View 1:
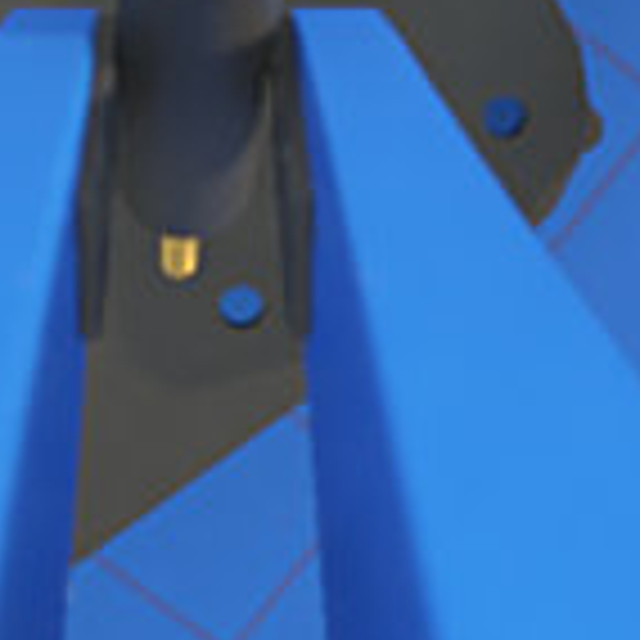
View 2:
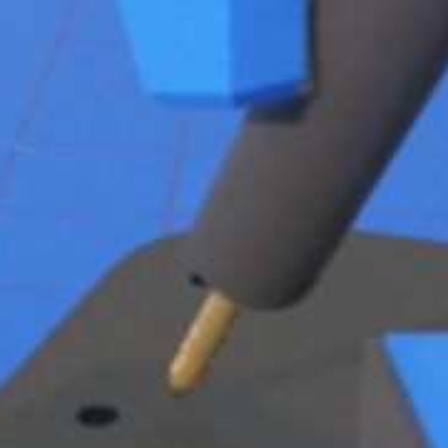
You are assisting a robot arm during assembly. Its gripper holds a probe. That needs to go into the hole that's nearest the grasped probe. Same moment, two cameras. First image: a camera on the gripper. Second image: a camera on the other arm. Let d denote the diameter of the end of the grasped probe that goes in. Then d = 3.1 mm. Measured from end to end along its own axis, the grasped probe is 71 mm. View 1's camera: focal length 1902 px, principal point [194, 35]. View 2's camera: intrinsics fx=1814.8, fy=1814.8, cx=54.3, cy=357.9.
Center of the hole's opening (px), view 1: [241, 307]
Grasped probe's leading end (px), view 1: [177, 277]
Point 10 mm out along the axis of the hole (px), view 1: [245, 334]
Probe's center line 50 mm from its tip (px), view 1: [194, 45]
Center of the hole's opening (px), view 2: [97, 415]
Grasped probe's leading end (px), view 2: [172, 400]
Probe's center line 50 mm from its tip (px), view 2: [361, 57]
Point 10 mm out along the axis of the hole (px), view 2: [94, 322]
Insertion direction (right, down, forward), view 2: [0.04, 0.88, 0.47]
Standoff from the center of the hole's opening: 1 mm
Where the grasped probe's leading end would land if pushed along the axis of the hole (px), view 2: [172, 412]
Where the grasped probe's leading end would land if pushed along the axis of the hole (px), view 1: [177, 274]

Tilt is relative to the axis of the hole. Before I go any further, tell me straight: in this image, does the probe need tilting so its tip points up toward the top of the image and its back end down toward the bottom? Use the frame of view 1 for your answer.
Yes

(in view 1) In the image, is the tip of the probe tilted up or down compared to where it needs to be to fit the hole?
down

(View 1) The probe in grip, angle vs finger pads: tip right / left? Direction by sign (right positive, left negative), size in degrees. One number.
-2

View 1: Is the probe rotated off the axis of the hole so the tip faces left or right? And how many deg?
Left, 2°

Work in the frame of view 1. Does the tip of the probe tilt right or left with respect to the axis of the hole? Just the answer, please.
Left

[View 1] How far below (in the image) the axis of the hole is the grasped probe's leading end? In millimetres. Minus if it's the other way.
-3
